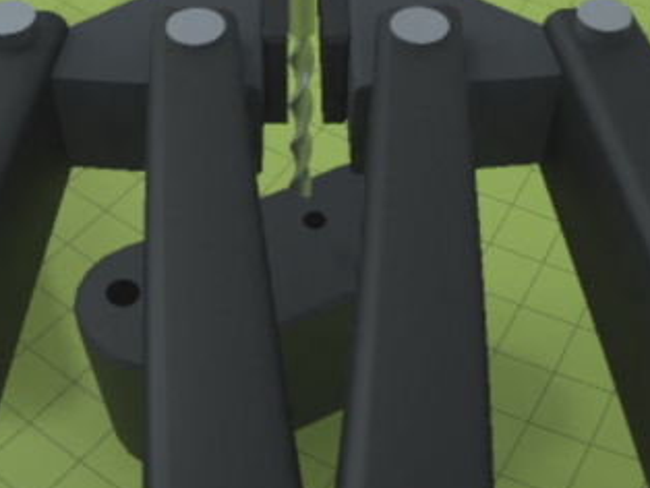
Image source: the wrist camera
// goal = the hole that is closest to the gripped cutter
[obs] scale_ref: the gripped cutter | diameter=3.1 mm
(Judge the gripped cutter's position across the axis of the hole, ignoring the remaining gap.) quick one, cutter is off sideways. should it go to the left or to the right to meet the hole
to the right
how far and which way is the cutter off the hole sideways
2 mm left
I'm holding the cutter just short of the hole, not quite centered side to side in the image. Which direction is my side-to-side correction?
Rightward.
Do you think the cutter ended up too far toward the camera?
Yes
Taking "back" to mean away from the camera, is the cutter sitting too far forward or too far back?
too far forward
